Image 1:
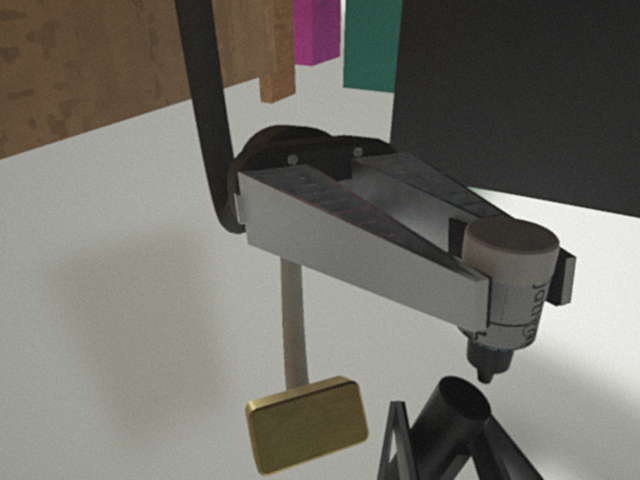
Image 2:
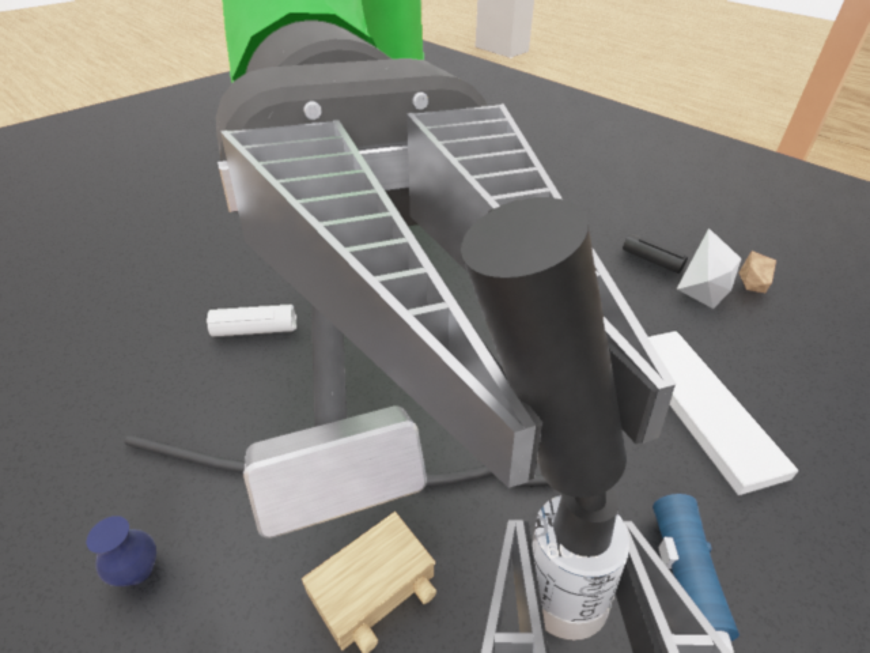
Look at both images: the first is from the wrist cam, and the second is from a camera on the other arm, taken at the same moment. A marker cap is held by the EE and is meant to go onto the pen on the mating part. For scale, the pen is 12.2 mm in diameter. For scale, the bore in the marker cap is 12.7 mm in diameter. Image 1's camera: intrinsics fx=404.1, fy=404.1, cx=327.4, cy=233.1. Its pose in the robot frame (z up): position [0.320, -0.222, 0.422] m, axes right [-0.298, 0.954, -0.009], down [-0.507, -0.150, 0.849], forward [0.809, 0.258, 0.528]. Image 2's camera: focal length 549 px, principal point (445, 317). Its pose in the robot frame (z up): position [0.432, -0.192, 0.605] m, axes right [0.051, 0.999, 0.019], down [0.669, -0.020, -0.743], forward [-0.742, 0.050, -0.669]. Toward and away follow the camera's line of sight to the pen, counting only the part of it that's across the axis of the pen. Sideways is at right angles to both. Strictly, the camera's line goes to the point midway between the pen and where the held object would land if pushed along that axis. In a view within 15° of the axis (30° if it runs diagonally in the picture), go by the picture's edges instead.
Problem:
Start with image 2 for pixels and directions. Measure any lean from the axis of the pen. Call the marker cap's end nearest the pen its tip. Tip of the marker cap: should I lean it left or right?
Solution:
Left.
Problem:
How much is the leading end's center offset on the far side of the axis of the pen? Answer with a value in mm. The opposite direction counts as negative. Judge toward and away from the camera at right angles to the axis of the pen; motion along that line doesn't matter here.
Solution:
-2.9
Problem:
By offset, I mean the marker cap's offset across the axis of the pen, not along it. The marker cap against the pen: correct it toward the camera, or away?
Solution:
away
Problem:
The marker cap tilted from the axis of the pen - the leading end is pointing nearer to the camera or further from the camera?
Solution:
further
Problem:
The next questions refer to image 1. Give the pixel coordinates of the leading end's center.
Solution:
(465, 396)
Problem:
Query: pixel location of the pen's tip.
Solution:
(484, 379)
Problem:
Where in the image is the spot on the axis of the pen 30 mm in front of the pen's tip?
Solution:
(470, 454)
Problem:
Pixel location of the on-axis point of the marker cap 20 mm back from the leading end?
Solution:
(434, 442)
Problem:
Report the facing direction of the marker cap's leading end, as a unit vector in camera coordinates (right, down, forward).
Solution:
[0.31, -0.85, -0.42]
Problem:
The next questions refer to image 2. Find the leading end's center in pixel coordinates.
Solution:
(581, 458)
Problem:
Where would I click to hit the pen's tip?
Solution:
(596, 474)
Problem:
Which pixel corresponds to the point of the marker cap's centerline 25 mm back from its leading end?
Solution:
(558, 370)
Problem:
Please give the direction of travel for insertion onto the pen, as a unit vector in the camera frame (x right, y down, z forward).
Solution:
[-0.01, 0.82, 0.57]
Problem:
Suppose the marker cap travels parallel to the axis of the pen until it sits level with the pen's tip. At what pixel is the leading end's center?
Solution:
(576, 481)
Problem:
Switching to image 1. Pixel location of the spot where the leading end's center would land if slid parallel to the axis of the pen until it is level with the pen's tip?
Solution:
(468, 379)
